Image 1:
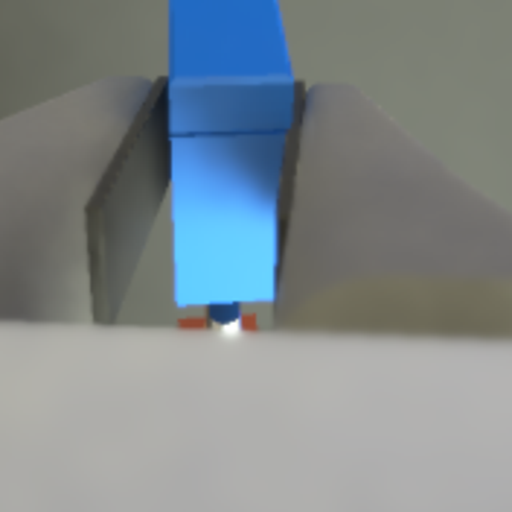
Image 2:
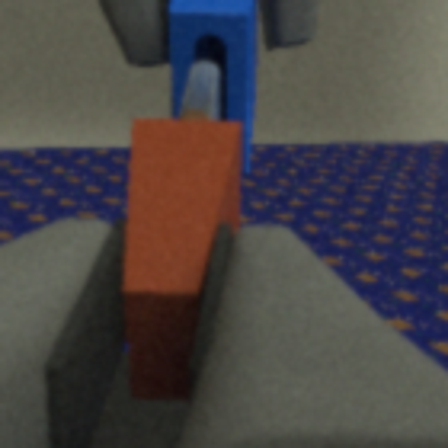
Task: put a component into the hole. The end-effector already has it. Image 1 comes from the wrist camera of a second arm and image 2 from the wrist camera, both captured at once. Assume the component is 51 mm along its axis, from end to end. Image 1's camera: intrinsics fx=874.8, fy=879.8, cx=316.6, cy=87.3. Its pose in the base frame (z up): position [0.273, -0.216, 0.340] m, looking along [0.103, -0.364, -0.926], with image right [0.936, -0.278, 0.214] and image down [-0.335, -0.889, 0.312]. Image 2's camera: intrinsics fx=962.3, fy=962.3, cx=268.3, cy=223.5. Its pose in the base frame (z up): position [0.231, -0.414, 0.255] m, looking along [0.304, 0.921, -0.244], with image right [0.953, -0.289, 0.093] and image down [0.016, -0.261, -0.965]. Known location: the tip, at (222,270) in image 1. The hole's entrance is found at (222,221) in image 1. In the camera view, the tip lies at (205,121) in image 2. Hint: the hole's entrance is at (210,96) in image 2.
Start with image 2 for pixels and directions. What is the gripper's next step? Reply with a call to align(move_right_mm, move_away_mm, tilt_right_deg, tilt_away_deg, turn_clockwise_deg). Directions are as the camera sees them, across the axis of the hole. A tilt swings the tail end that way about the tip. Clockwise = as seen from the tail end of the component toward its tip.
align(0.0, 0.2, 0, 0, 0)
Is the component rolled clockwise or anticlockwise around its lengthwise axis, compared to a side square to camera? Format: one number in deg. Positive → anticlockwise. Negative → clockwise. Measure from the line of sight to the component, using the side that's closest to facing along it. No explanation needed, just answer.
10
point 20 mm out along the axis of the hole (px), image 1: (221,321)
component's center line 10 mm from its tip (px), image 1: (221,318)
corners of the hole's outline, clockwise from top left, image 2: (192,34), (227,35), (226,154), (194,152)
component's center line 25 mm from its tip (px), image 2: (188,211)
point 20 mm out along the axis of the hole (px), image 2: (198,158)
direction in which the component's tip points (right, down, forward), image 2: [0.03, -0.53, 0.84]
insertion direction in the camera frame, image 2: [0.03, -0.53, 0.84]
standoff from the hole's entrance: 9 mm
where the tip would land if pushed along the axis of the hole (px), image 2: (210,94)
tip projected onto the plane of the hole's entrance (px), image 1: (222,223)
